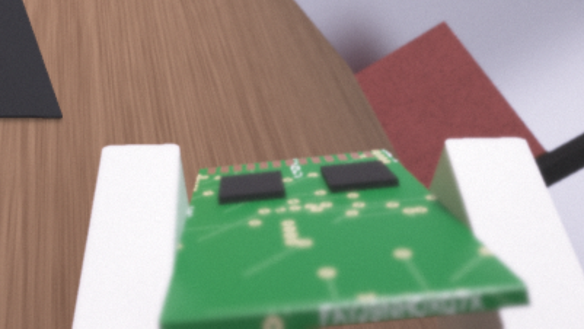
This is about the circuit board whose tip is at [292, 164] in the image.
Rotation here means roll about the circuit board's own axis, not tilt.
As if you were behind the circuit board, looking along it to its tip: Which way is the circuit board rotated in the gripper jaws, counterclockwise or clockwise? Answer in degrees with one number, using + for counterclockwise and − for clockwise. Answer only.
5
